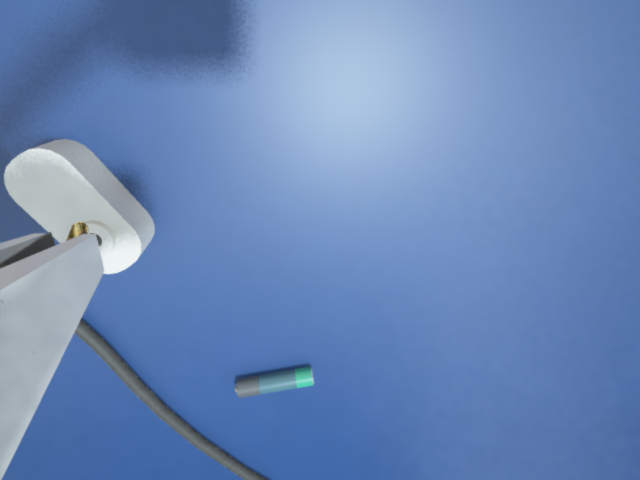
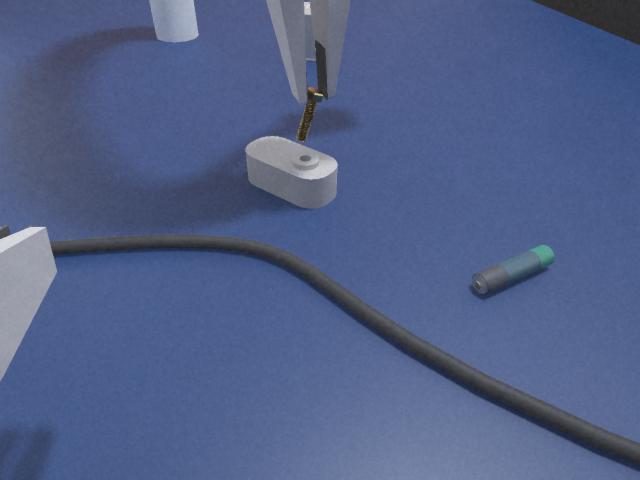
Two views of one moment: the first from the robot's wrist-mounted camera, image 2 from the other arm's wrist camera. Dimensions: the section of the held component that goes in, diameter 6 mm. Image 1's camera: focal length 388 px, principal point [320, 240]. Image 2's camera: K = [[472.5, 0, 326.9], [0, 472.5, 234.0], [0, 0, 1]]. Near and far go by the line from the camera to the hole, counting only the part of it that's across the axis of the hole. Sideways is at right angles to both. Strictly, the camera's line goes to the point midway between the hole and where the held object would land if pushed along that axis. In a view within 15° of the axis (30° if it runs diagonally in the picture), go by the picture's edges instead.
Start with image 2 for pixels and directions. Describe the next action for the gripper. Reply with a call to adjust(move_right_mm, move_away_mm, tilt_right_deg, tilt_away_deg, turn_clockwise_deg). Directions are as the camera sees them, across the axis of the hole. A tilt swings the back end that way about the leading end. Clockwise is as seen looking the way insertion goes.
adjust(2.6, -8.1, -17, -5, 0)
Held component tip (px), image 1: [80, 228]
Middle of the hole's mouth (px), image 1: [93, 240]
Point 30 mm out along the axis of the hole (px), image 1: [55, 276]
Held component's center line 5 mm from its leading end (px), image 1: [78, 233]
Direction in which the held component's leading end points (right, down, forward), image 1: [-0.39, -0.39, 0.83]
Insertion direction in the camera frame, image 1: [-0.09, -0.42, 0.90]
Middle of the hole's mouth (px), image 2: [305, 158]
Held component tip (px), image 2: [300, 139]
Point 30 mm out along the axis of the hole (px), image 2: [304, 108]
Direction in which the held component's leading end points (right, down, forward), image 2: [-0.31, 0.79, 0.53]
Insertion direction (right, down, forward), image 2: [-0.02, 0.77, 0.64]
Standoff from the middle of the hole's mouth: 7.3 mm
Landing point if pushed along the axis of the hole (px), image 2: [300, 151]
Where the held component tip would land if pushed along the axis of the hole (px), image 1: [88, 221]
